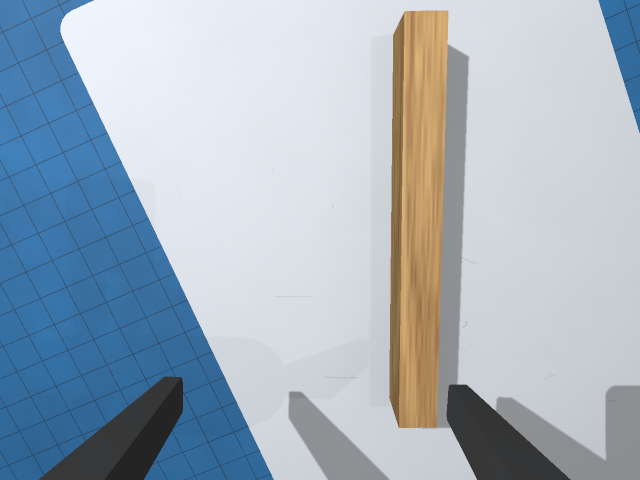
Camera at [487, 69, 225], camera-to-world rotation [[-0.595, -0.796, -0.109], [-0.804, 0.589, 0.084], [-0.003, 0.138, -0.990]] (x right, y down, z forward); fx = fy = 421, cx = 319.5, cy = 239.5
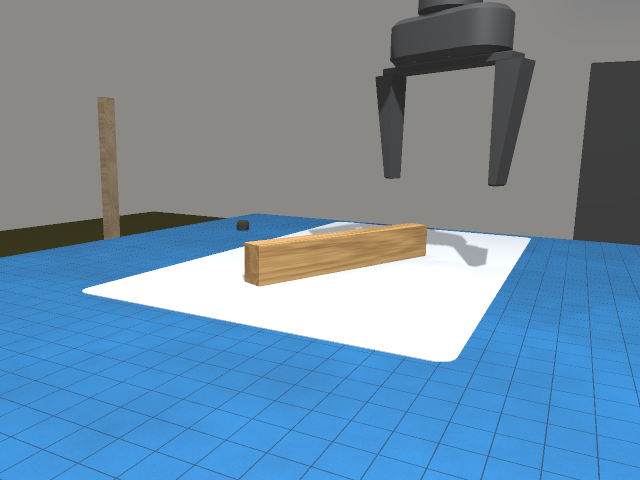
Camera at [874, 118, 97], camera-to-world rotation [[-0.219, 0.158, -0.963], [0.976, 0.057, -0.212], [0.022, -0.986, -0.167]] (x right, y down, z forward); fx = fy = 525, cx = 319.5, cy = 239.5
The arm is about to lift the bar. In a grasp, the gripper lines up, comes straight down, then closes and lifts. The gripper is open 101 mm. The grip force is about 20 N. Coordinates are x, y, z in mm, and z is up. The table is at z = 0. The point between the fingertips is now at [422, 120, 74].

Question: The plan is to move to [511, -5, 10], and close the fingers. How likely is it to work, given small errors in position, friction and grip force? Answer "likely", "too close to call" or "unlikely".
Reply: likely

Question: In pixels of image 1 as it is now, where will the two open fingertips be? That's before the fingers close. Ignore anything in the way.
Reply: [309, 45] and [518, 51]

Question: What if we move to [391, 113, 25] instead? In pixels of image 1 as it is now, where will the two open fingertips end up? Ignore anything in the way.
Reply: [265, 383] and [464, 388]
